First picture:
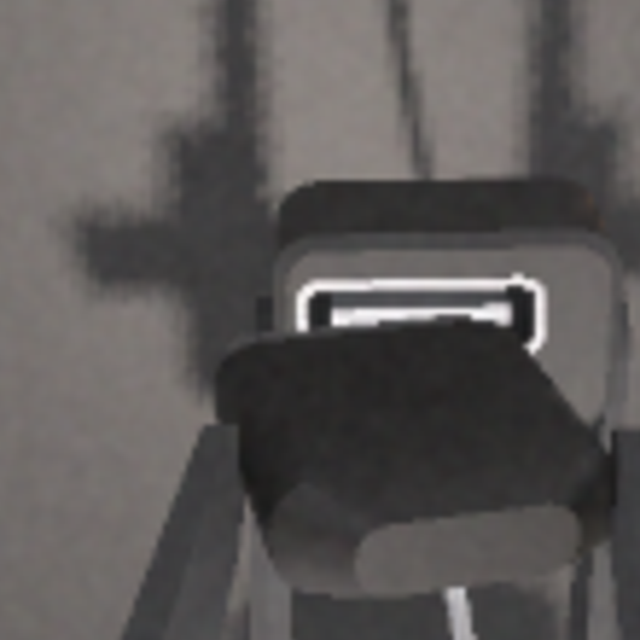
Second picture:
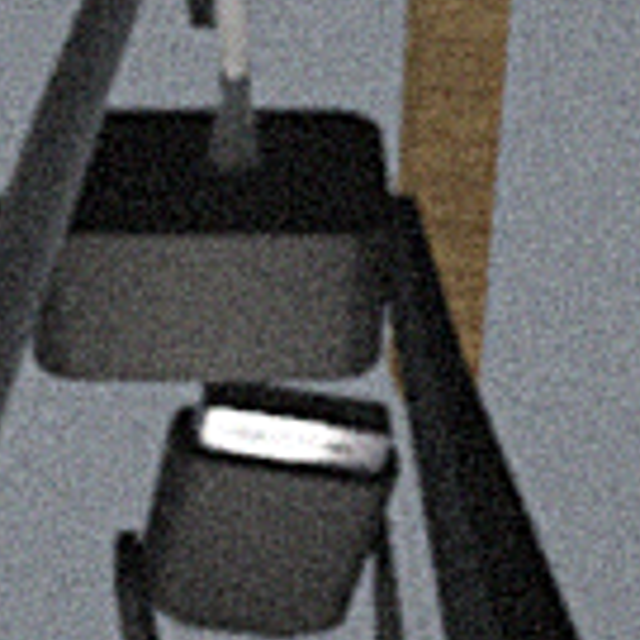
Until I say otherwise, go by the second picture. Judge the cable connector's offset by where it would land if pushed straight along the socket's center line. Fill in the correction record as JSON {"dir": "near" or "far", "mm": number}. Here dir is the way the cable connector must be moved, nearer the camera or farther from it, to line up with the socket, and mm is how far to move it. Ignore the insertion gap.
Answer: {"dir": "near", "mm": 4.8}

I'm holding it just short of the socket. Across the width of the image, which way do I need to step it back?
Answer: To the left.

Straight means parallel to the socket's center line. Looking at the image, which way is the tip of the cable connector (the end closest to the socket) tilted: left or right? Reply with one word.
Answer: right

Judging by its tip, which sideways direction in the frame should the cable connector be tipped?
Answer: Left

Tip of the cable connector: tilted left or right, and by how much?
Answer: Right by 12°
